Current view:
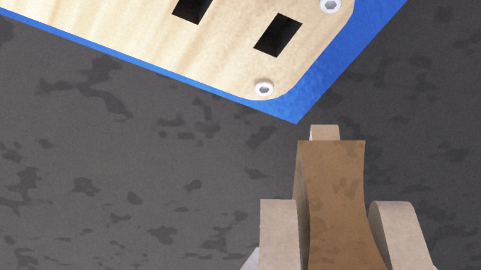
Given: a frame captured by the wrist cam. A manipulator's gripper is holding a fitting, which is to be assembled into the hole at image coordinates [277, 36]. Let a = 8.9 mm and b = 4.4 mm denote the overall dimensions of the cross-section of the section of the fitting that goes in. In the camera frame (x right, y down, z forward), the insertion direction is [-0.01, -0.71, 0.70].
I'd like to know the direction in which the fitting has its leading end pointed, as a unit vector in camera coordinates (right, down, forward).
[-0.02, -0.72, 0.70]

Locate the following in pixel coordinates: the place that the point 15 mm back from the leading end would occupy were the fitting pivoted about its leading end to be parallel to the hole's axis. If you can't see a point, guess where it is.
(329, 219)

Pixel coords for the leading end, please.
(321, 141)

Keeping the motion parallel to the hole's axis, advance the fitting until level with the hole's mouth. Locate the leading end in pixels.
(313, 50)

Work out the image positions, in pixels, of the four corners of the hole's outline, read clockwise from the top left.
(278, 12), (302, 23), (276, 57), (252, 48)

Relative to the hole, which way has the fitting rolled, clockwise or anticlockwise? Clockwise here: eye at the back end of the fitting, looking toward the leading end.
anticlockwise

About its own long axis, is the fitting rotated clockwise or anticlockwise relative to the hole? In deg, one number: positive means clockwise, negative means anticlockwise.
-28

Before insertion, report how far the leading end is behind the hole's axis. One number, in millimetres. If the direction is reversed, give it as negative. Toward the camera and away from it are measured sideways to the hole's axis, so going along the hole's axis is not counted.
+4.3

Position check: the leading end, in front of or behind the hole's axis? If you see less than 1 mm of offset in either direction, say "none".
behind

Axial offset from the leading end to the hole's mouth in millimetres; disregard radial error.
22.9 mm

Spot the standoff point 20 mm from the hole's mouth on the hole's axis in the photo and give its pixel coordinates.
(279, 113)

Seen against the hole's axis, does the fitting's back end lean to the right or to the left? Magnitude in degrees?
1° right

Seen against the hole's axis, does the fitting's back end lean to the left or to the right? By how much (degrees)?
1° right

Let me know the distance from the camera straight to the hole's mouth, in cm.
10.8 cm
